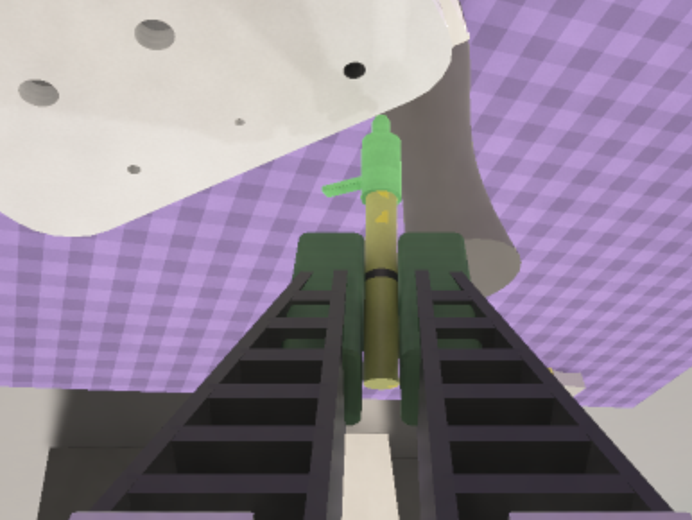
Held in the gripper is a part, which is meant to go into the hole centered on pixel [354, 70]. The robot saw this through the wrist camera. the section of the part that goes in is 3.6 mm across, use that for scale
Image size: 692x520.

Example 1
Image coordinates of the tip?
(381, 117)
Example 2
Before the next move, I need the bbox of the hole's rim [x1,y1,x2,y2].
[343, 62, 364, 78]
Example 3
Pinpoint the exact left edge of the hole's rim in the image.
(344, 72)
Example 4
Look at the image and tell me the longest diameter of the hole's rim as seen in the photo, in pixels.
21 px
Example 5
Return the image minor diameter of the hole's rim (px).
16 px
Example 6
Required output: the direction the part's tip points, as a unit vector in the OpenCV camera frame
[0.00, -0.82, 0.58]
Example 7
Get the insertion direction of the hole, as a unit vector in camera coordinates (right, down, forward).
[-0.13, -0.74, 0.66]
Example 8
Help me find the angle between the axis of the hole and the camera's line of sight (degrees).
42 degrees
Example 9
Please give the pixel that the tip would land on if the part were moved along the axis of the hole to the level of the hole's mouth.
(379, 106)
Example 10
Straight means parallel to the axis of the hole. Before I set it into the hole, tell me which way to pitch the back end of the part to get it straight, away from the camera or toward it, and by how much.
Toward the camera by 6°
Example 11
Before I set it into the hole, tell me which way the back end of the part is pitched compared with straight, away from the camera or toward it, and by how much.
Away from the camera by 6°
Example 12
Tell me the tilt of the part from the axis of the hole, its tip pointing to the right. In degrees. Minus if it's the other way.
8
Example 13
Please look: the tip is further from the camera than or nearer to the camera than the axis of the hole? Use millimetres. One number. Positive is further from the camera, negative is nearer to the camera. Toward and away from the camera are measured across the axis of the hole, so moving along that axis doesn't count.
11.1
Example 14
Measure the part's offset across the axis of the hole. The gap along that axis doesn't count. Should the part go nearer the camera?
Yes
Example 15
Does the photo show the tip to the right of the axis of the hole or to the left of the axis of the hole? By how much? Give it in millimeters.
right, 3.8 mm
